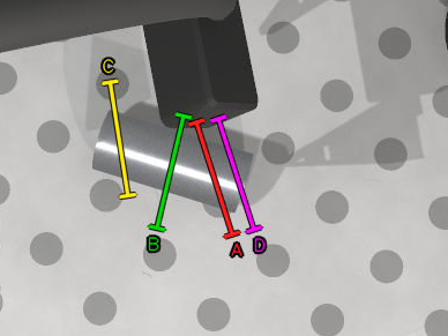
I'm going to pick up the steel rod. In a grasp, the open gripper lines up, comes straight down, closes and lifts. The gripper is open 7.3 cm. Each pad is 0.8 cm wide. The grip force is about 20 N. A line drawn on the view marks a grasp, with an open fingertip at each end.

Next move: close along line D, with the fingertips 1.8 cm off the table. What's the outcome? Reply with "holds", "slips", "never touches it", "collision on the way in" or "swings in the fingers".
slips
